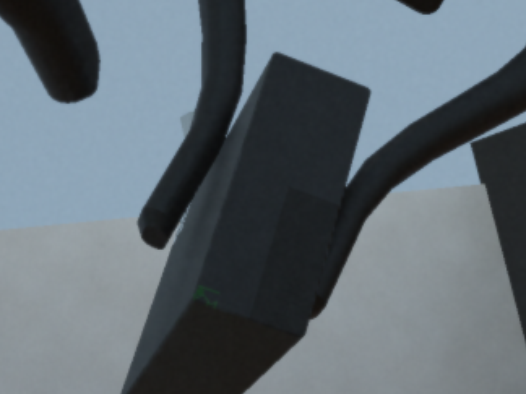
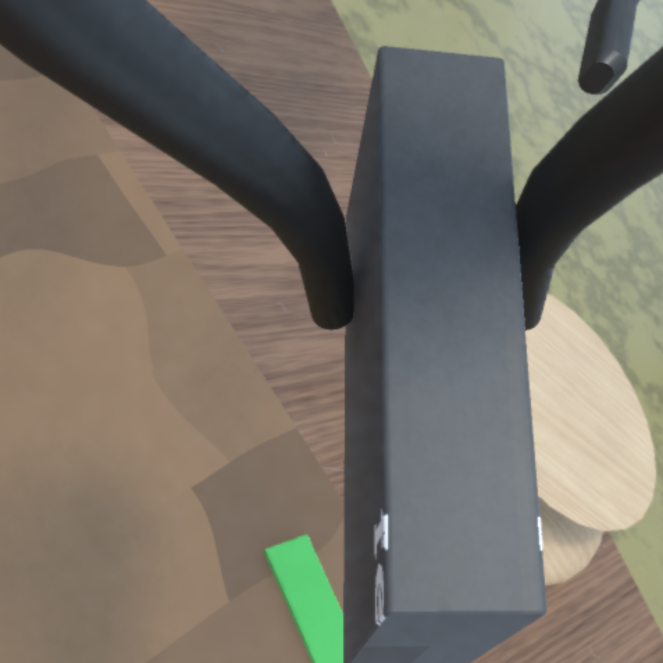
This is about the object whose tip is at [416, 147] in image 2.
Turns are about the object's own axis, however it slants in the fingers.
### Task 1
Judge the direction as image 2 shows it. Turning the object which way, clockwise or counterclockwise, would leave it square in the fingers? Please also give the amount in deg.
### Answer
Counterclockwise, 10°
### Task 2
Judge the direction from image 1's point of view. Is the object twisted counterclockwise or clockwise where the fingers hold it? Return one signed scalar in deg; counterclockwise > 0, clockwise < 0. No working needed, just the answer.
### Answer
10
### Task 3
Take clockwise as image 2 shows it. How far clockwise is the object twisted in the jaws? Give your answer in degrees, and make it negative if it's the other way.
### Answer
10
